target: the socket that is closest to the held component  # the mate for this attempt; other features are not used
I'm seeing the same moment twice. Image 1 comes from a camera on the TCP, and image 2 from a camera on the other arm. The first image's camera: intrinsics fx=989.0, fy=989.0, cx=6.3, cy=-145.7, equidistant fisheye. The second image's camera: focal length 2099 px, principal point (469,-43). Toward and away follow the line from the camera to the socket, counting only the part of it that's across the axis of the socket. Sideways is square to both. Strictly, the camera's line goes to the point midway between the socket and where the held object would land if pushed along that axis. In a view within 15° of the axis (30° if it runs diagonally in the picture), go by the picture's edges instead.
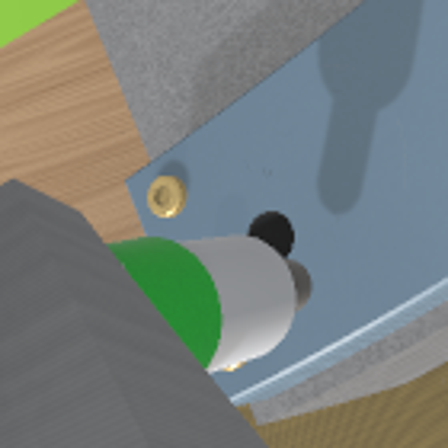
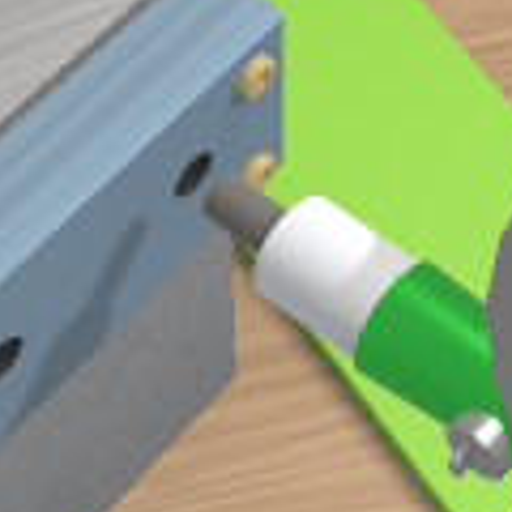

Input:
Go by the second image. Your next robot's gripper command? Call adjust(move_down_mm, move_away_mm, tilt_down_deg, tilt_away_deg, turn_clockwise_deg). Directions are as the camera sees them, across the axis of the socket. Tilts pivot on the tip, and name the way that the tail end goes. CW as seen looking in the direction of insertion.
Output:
adjust(0.0, 8.2, 2, 5, 0)
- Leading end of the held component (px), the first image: (288,286)
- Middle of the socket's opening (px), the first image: (270,238)
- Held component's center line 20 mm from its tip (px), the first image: (177,310)
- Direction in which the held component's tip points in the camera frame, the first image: [0.68, 0.25, 0.69]
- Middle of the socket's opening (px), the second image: (193,175)
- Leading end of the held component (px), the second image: (219,195)
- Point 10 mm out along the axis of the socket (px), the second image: (263,226)
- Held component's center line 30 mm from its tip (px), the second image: (443,350)
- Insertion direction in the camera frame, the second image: [-0.79, -0.52, 0.33]
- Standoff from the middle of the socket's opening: 7 mm
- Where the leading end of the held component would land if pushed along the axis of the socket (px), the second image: (170,158)
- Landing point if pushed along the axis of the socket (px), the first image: (321,283)
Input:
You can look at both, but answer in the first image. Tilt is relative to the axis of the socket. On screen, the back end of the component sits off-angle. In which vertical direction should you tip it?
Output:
Up
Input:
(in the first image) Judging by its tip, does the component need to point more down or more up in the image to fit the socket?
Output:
down
